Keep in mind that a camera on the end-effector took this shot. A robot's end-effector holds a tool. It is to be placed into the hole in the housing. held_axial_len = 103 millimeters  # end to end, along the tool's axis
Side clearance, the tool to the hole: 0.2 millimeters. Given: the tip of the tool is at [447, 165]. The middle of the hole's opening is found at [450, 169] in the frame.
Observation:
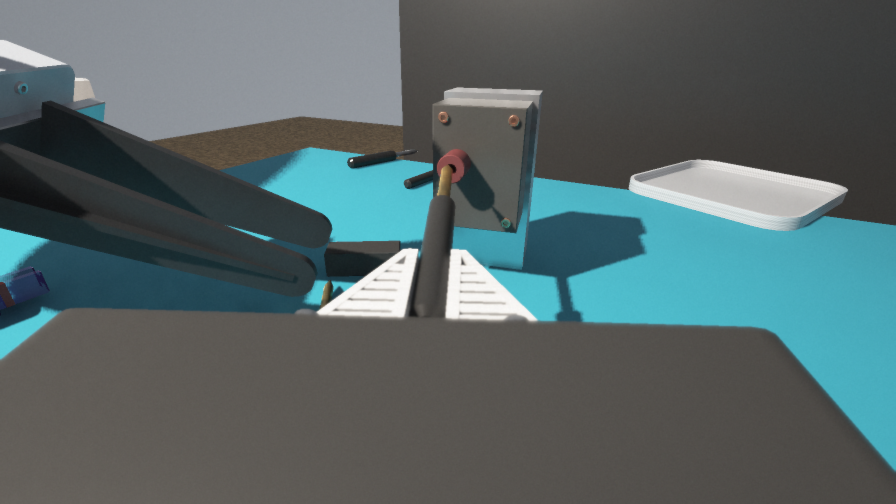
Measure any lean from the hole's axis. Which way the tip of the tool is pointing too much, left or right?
It points too much to the left.
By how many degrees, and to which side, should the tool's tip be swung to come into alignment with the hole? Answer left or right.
12 degrees, right
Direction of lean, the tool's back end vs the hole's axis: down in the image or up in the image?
Down
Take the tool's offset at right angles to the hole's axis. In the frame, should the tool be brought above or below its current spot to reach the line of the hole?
Below
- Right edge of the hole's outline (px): [456, 169]
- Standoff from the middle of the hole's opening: 5 mm
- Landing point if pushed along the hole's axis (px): [450, 162]
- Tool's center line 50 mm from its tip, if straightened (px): [410, 199]
